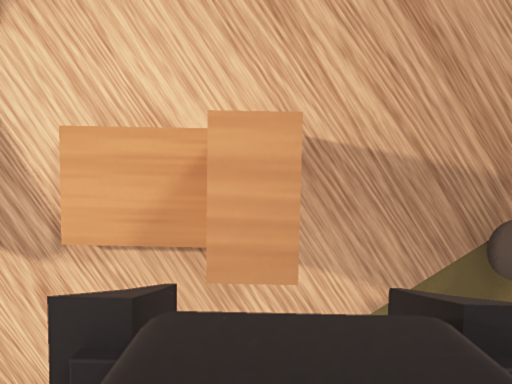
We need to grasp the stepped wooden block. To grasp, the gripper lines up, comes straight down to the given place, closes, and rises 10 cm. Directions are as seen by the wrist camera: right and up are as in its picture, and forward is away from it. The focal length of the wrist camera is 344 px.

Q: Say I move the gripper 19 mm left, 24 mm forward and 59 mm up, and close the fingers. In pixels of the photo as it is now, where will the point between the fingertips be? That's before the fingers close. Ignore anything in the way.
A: (235, 157)

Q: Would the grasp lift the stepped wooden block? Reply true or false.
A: true
